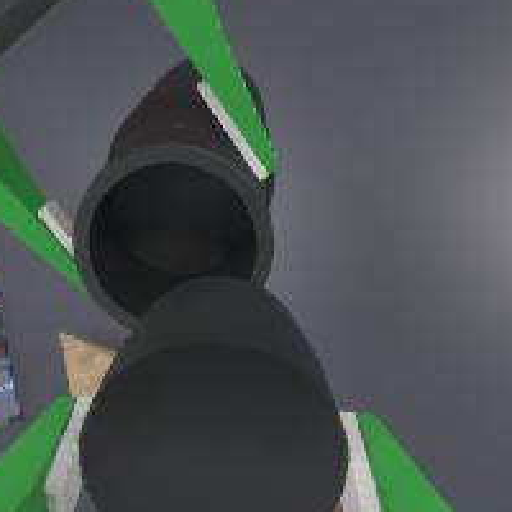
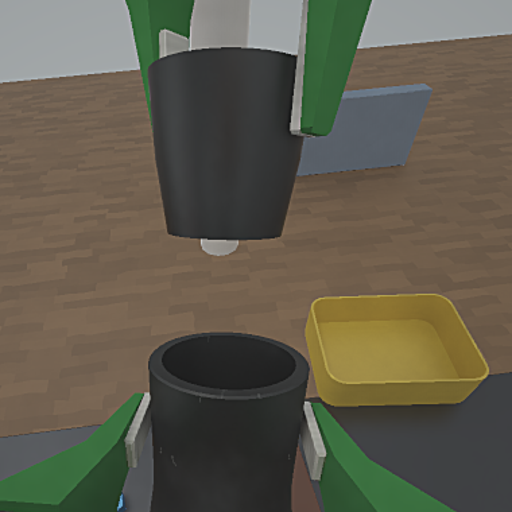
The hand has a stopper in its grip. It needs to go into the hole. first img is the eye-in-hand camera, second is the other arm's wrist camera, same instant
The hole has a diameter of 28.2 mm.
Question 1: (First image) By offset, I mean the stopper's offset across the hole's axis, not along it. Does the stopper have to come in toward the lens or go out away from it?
in
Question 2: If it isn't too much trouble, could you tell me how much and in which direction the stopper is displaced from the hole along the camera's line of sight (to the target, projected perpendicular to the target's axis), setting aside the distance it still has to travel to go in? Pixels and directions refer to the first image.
6 mm away from the camera
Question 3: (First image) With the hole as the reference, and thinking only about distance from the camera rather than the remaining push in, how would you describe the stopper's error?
Further from the camera than the target
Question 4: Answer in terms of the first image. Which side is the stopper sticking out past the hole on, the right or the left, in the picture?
right
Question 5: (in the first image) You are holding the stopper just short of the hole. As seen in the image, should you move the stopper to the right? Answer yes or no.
No
